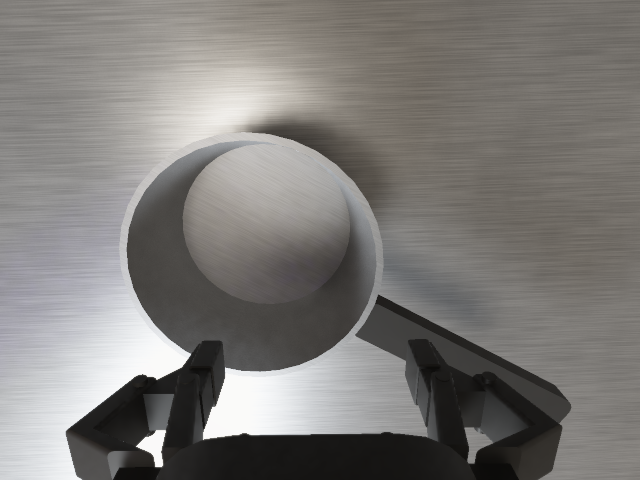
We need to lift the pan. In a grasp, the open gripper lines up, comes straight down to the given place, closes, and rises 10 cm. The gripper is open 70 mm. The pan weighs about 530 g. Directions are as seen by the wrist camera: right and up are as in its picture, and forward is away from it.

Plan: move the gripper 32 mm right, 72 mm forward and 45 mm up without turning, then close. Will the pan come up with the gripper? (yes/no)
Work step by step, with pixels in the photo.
Open fingertips: (311, 241) and (435, 240)
Their height above the table: 35 mm
Way in: clear.
The fingers overlap it by 32 mm from their tips.
Width at the pads: 6 mm
Once gripped, the pads press on it about 5° from head-on.
Weight: about 530 g
Center of mass: (276, 248), 52 mm horizontally from the middle of where it's gripped
The pads can hold that.
Answer: yes

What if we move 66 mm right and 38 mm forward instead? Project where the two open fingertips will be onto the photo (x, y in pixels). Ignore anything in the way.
(381, 336) and (526, 335)

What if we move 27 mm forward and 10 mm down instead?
(238, 364) and (393, 363)

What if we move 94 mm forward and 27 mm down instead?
(260, 358) and (373, 357)

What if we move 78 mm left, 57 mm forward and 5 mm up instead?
(100, 318) and (234, 317)

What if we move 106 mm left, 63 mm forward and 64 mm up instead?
(55, 206) and (185, 206)

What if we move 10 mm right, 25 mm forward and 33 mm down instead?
(260, 416) and (416, 414)

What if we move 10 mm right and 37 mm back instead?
(228, 395) and (465, 393)

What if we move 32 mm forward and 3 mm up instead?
(240, 332) and (391, 331)
